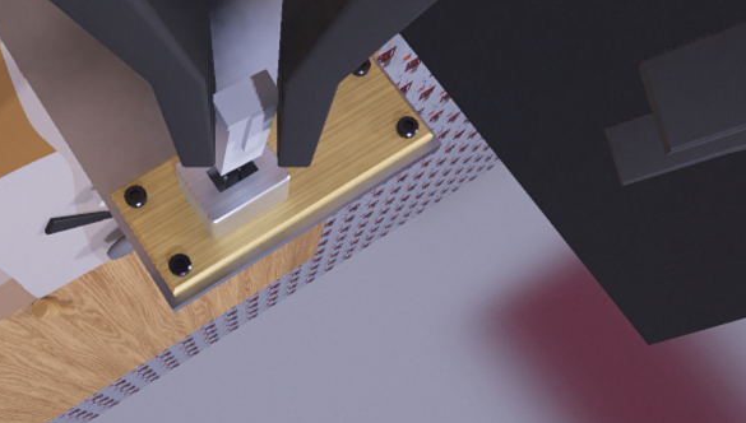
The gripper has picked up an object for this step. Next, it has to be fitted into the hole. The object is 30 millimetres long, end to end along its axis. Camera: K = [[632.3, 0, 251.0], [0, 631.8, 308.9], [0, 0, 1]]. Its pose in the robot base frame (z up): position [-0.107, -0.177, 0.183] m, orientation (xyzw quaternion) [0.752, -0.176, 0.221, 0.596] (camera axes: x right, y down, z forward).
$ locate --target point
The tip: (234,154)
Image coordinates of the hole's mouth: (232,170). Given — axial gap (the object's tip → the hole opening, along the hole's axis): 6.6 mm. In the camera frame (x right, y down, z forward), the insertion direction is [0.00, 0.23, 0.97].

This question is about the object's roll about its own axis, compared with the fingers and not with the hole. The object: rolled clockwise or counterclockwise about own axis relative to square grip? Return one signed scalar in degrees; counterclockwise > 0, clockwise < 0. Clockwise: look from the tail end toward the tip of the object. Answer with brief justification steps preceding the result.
Across its tip, its midline runs from (214,164) to (254,143)
Square in the fingers, that would run from (211,153) to (257,155)
So it's rolled about 30° counterclockwise
Answer: 30

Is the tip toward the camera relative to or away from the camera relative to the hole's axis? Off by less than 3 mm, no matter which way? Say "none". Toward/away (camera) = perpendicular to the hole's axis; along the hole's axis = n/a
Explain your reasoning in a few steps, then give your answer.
Tip at (234,154), hole at (232,170)
Gap along the axis ≈ 6.6 mm
Pushed straight in, it lands at (235,166)
Its miss has a component of 4.4 px away from the camera
Scale that way ≈ 3.62 px/mm
Offset = 4.4 / 3.62 = 1.2 mm
Answer: none

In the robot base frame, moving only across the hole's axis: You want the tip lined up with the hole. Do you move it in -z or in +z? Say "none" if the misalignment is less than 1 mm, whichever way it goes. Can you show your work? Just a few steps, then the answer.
Move right ≈ -0.8 mm, along [0.87, 0.00, 0.49]
Move away from the camera ≈ -1.2 mm, along [0.49, 0.00, -0.87]
z: -0.8 × 0.49 + -1.2 × -0.87 = 0.7 mm
Answer: none

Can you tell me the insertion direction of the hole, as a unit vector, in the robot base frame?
[0.00, -1.00, 0.00]

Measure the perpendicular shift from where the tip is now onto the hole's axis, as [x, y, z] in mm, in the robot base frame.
[-1.3, 0.0, 0.7]

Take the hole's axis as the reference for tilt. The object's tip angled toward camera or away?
away

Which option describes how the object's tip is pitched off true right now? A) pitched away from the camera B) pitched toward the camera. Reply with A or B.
A

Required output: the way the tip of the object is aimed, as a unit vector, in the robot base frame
[-0.05, -0.99, -0.14]
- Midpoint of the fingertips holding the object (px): (246,125)
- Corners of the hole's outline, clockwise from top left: (205,171), (244,148), (259,169), (220,193)
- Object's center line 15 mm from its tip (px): (240,128)
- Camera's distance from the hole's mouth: 16.5 cm
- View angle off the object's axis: 22 degrees
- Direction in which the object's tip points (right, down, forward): [-0.11, 0.14, 0.98]
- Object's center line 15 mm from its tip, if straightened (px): (232,122)
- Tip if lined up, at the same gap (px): (231,158)
